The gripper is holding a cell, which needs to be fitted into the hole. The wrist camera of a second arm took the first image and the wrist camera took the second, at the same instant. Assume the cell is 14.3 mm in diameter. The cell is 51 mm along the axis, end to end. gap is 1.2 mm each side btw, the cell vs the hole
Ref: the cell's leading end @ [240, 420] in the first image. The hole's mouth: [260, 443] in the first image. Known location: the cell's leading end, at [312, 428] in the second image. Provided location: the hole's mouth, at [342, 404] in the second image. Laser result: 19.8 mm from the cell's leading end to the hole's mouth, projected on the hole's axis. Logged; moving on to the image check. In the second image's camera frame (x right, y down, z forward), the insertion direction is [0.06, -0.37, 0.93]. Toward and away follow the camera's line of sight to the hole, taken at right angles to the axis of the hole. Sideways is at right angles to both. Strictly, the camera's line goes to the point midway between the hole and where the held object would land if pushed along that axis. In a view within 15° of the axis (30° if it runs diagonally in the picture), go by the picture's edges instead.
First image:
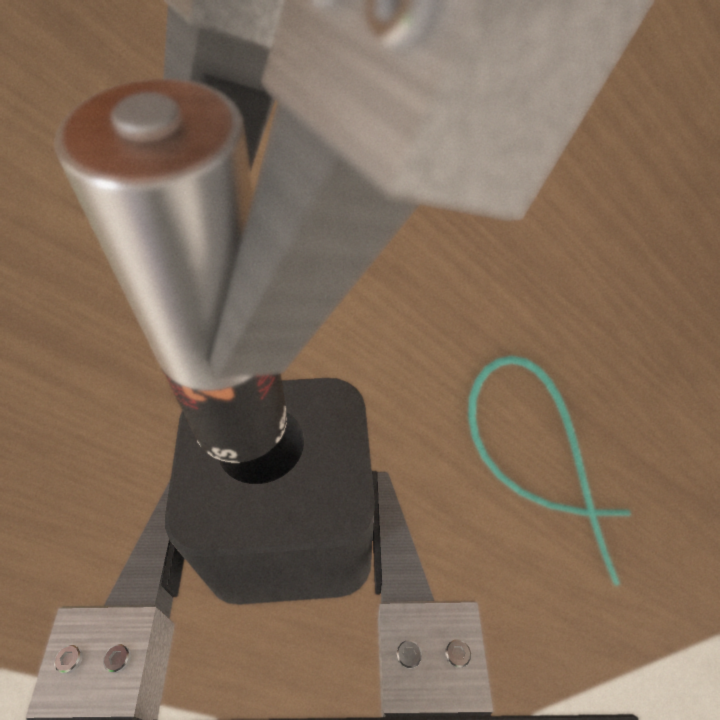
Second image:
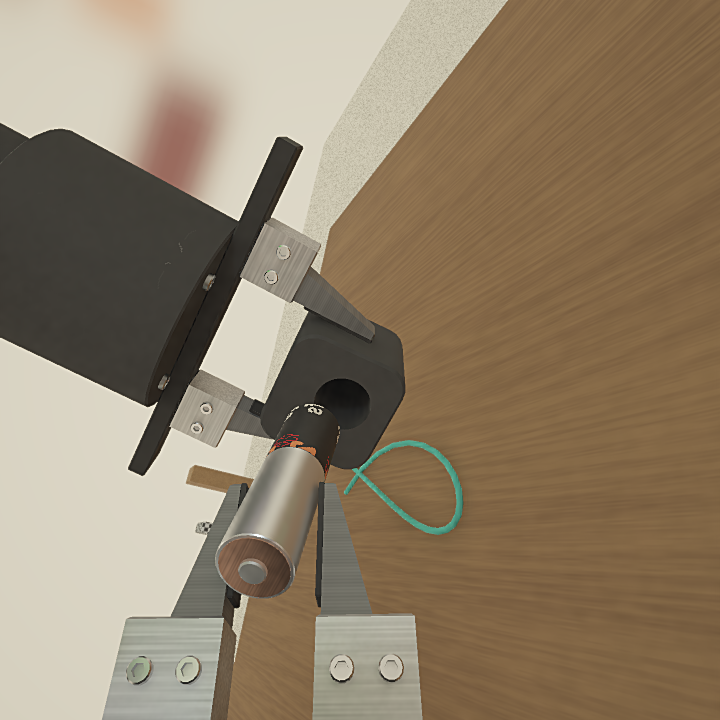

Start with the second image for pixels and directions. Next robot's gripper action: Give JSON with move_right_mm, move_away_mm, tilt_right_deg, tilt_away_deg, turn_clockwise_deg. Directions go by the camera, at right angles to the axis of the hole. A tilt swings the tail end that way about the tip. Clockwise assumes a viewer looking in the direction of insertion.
{"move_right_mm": 6.6, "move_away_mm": 1.5, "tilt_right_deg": 4, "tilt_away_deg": -1, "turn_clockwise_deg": 0}
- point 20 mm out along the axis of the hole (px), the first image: [242, 384]
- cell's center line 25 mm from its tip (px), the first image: [210, 321]
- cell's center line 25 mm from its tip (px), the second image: [289, 484]
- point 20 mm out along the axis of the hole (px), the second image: [336, 438]
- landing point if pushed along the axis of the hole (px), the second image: [321, 395]
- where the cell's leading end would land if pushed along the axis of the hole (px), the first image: [259, 475]

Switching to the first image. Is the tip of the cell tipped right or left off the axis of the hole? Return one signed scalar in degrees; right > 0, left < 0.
-1

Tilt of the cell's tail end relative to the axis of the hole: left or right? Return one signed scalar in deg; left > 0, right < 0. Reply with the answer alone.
-1

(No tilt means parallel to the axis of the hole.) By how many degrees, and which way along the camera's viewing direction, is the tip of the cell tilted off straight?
4° away from the camera

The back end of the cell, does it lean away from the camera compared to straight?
No
